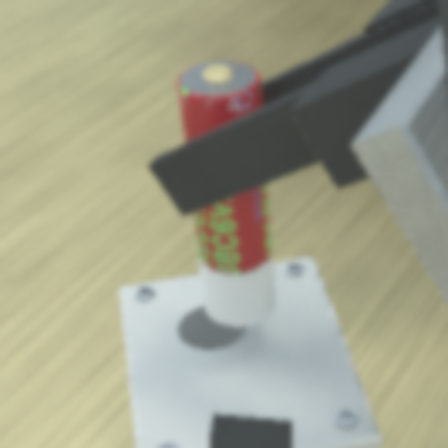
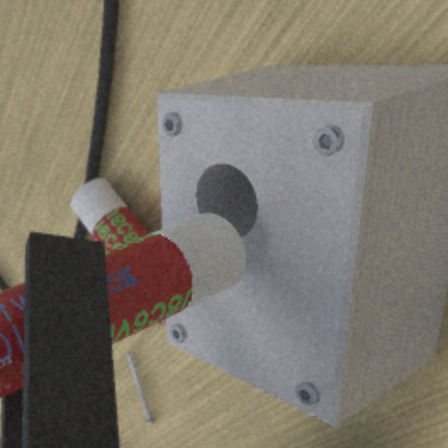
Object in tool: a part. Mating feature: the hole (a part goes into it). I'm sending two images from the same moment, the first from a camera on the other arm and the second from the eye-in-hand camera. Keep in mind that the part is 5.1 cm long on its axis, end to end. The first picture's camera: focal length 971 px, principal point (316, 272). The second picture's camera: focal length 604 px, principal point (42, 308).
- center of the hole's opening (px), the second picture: (225, 202)
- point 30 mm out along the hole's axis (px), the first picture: (198, 207)
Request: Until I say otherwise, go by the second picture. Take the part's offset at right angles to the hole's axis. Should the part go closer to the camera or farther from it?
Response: Farther
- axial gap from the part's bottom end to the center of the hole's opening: 9 mm
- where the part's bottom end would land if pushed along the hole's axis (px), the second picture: (249, 236)
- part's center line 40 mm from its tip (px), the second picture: (30, 330)
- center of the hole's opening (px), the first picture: (212, 326)
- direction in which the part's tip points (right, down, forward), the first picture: [0.03, 0.79, 0.61]
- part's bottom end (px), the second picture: (215, 250)
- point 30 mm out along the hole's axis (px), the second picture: (102, 249)
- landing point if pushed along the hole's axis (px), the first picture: (244, 338)
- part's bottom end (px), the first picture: (240, 304)
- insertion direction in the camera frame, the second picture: [0.82, -0.34, 0.45]
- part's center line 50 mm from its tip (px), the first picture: (218, 77)
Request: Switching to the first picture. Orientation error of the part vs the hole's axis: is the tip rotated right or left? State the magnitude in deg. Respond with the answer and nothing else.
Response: 0°
